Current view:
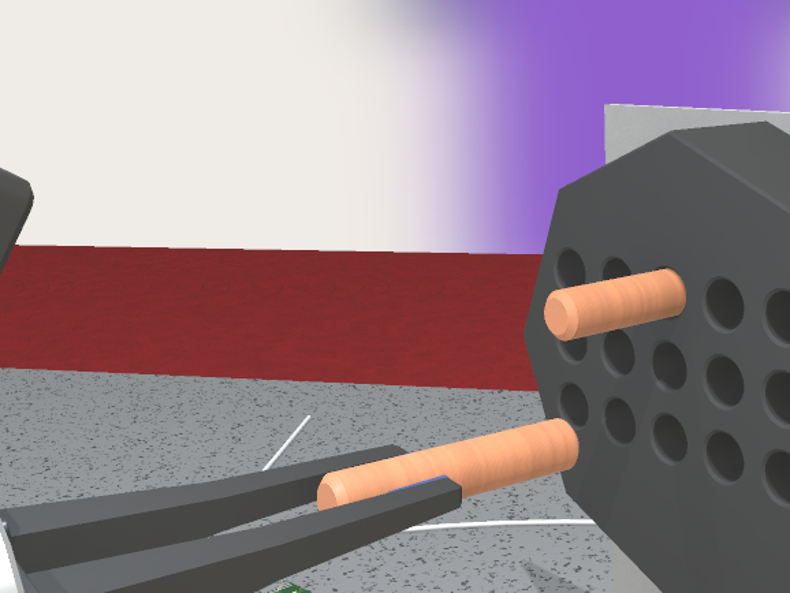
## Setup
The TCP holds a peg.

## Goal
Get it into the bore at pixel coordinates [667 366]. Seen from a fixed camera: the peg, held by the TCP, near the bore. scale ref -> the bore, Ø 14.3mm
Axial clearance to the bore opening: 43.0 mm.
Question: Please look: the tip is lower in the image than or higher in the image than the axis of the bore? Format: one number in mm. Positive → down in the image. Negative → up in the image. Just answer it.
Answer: +12.7
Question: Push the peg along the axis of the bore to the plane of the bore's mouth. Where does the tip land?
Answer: (681, 408)
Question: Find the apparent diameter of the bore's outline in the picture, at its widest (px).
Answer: 49
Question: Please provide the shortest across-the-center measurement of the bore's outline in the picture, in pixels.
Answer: 33
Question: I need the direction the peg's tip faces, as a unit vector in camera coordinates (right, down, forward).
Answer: [0.77, -0.09, 0.63]
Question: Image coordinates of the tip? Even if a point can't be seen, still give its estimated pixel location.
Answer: (566, 442)
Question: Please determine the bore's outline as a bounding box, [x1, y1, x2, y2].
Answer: [650, 342, 684, 390]
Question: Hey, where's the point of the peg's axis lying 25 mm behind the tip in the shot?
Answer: (491, 462)
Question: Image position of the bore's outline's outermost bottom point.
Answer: (674, 390)
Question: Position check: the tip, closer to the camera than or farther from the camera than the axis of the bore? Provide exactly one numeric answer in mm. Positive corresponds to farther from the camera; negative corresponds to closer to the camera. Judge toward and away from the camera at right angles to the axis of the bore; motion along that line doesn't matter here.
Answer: -0.8
